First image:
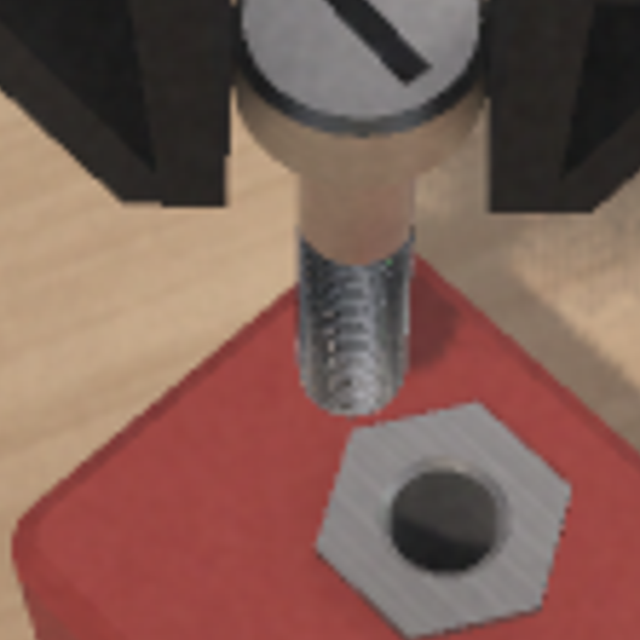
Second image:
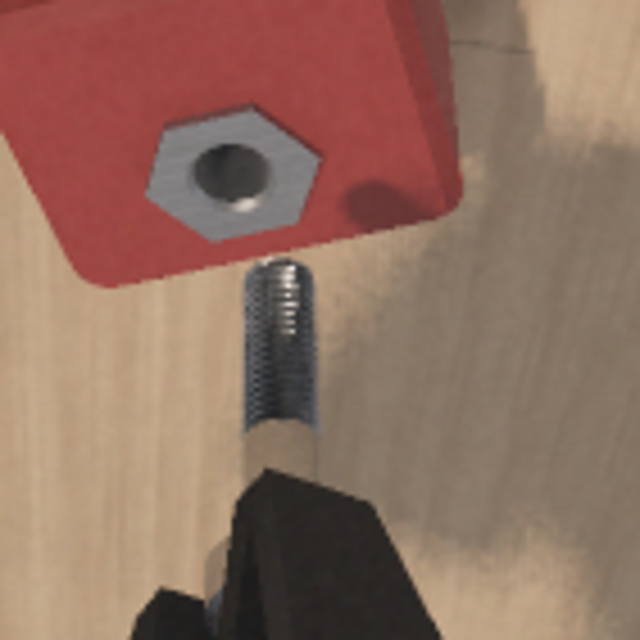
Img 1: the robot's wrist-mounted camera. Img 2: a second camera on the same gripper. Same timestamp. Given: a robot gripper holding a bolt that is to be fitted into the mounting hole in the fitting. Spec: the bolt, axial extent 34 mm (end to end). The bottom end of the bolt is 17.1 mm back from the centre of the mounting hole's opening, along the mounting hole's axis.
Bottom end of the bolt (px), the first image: (351, 370)
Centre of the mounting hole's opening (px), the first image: (444, 517)
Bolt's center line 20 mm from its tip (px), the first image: (356, 185)
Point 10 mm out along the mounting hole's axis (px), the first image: (451, 449)
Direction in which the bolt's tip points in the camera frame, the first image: [-0.01, 0.45, 0.89]
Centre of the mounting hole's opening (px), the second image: (232, 178)
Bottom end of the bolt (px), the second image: (279, 280)
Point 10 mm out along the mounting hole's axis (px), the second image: (231, 257)
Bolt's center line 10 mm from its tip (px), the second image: (280, 371)
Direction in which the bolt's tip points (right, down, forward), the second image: [0.00, -0.78, 0.62]
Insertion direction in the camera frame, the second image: [0.00, -0.78, 0.63]
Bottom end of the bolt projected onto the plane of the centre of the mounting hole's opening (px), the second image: (277, 140)
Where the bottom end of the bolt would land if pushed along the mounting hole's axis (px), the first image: (349, 494)
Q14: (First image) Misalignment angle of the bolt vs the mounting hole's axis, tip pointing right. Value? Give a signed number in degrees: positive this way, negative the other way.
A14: 0
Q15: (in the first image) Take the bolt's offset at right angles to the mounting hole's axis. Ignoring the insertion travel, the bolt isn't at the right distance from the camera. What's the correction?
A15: Bring it closer to the camera.
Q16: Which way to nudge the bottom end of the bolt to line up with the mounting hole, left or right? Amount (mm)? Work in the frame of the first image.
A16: 5.8 mm right
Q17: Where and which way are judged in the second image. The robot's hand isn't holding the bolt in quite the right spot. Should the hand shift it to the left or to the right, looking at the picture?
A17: It should shift it to the left.
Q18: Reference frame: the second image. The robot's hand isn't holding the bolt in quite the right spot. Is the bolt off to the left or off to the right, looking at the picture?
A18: It's off to the right.
